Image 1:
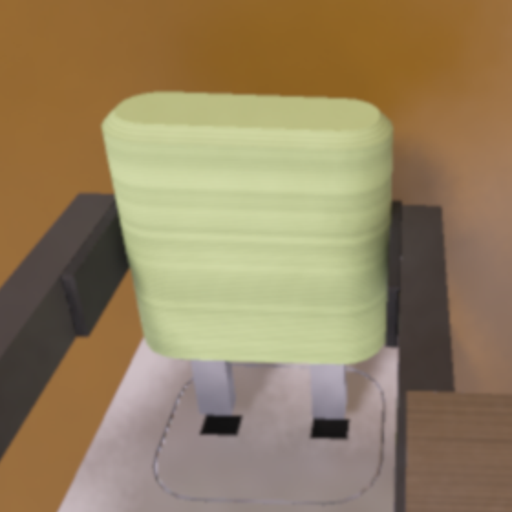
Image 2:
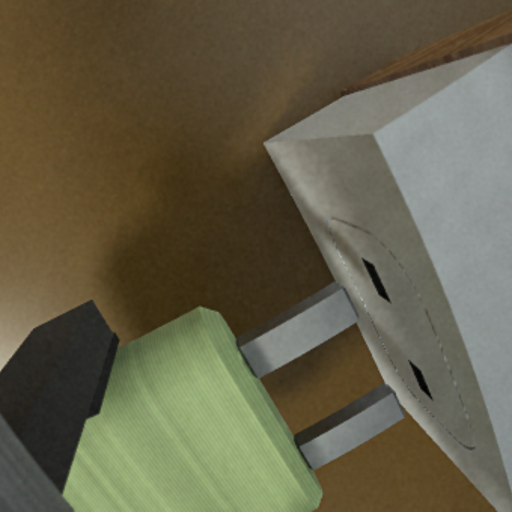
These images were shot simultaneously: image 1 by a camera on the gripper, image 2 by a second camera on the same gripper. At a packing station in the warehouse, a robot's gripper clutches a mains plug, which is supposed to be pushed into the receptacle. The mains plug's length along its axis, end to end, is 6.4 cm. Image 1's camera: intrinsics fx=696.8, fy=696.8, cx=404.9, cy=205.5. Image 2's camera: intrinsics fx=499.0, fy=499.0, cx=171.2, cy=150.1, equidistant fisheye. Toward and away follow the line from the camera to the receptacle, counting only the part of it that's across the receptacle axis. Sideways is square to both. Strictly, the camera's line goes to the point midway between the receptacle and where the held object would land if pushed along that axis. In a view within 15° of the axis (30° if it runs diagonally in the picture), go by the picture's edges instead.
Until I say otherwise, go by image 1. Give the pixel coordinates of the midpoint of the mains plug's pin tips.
(273, 410)

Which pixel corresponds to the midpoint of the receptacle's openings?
(275, 426)

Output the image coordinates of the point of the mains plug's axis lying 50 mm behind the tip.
(255, 190)

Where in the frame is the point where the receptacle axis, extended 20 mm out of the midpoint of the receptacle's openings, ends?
(269, 352)

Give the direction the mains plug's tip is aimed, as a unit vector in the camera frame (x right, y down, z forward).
[-0.04, 0.86, 0.51]

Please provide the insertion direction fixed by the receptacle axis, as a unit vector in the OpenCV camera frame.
[-0.04, 0.86, 0.51]

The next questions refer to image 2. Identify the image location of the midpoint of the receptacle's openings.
(400, 333)

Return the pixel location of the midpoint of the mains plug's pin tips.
(374, 352)

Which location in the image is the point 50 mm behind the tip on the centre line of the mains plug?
(109, 483)

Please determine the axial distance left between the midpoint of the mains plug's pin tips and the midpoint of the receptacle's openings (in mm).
5.4 mm

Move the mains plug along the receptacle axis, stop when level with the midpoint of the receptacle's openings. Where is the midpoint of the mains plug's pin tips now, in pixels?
(402, 334)

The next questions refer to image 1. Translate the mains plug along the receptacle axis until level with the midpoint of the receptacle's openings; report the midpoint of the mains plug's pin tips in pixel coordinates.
(275, 429)

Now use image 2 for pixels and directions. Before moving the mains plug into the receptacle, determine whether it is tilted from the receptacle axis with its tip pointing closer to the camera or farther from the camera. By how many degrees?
0°

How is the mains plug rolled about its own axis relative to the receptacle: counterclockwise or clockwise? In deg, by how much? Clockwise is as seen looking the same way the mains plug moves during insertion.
0°
